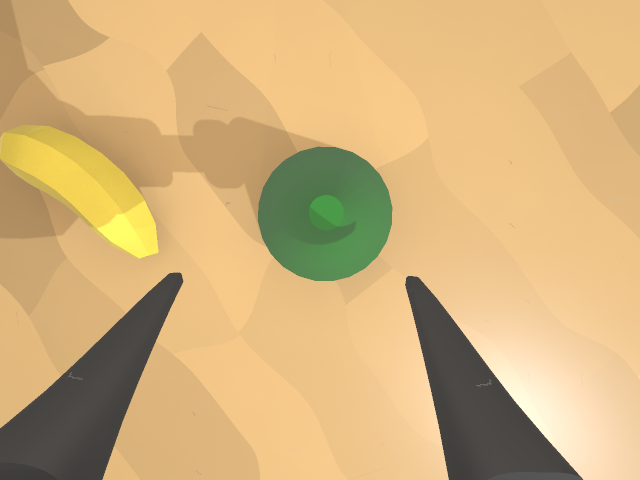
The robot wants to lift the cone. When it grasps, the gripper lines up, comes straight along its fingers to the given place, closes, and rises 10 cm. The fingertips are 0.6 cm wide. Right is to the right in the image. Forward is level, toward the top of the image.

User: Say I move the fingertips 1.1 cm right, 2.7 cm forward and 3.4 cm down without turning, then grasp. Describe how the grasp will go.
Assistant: It's held firmly, and lifts cleanly.

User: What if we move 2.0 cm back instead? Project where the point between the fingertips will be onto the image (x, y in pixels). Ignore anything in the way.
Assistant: (294, 335)

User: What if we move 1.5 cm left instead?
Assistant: (252, 279)

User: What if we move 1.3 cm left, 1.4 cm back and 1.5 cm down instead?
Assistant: (264, 308)

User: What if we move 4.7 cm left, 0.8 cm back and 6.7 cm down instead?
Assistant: (214, 275)

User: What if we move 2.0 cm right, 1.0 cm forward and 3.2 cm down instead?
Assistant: (344, 244)

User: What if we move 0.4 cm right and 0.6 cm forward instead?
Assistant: (304, 262)

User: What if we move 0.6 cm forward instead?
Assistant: (293, 261)

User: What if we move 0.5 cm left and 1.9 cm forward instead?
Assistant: (279, 227)
